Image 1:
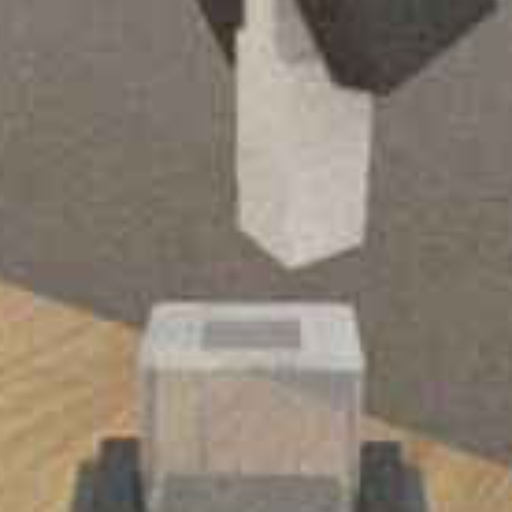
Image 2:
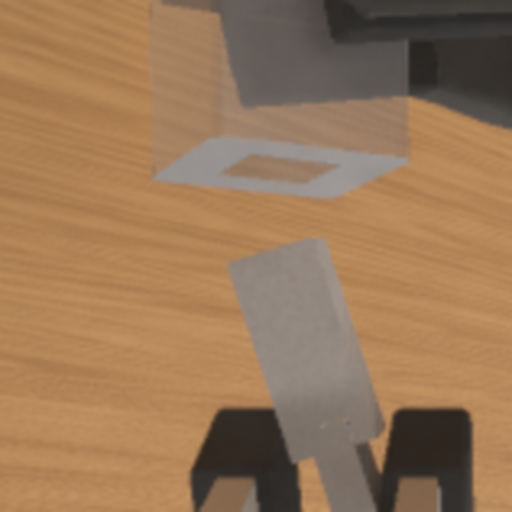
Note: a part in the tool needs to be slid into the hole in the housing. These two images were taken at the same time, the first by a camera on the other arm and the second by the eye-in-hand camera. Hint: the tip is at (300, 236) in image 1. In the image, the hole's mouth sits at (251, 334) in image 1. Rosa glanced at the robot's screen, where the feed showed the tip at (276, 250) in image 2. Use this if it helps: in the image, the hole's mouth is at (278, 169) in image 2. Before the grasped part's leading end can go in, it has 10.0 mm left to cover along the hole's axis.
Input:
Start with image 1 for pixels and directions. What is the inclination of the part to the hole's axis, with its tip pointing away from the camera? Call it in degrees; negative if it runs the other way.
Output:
19
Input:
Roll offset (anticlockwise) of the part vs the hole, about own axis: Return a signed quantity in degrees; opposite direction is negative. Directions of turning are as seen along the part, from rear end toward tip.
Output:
33
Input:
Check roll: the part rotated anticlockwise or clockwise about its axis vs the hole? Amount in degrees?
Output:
Anticlockwise, 33 deg
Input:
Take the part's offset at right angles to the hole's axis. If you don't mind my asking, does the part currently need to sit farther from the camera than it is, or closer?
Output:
closer
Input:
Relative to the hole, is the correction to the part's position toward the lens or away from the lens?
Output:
Toward the lens
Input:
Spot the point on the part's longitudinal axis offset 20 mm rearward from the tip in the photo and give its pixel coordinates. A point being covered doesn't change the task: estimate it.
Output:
(305, 57)
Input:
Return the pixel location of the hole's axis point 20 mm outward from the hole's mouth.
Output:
(253, 143)
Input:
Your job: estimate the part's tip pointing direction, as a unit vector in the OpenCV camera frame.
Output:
[-0.01, 0.79, 0.62]
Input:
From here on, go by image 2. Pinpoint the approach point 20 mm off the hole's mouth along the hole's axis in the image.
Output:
(280, 349)
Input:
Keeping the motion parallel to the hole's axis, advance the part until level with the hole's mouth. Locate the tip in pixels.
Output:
(275, 157)
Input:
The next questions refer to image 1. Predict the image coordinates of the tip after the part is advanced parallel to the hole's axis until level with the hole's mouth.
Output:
(298, 328)
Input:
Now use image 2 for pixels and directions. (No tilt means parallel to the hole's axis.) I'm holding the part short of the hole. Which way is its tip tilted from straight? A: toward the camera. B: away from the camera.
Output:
A
